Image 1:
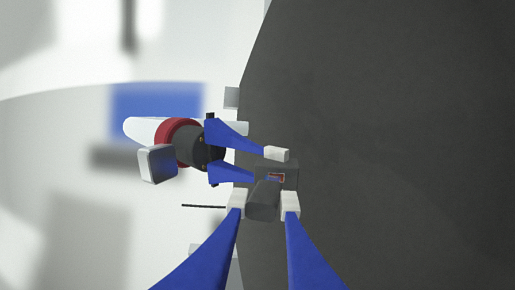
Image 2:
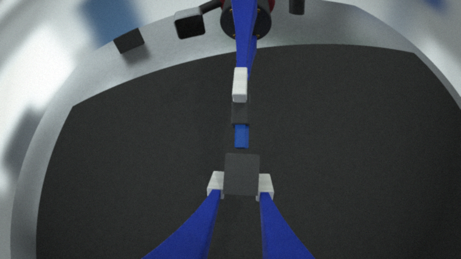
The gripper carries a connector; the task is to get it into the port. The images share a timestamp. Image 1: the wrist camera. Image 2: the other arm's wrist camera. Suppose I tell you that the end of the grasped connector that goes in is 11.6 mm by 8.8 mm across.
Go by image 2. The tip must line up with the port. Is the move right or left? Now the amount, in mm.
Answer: 1.0 mm right
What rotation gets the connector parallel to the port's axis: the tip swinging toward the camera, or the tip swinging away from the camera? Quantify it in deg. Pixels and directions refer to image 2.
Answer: 6° toward
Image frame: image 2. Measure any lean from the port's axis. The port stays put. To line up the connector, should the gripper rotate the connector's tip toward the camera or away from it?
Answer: Rotate the tip 6° toward the camera.
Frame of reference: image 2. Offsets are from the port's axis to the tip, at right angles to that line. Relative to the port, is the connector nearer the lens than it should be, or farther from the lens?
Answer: Nearer
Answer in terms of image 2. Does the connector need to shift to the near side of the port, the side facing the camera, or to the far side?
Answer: far
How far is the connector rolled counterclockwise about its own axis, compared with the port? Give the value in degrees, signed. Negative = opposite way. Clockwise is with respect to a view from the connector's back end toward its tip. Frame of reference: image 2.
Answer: -2
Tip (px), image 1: [272, 179]
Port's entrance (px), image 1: [276, 177]
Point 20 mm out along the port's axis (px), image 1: [275, 189]
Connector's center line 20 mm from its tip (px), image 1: [268, 191]
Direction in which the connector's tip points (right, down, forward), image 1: [0.23, -0.22, 0.95]
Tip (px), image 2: [240, 148]
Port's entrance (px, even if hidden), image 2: [241, 157]
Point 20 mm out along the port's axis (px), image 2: [242, 129]
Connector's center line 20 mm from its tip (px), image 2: [240, 119]
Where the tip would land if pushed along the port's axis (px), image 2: [239, 156]
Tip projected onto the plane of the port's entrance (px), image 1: [273, 176]
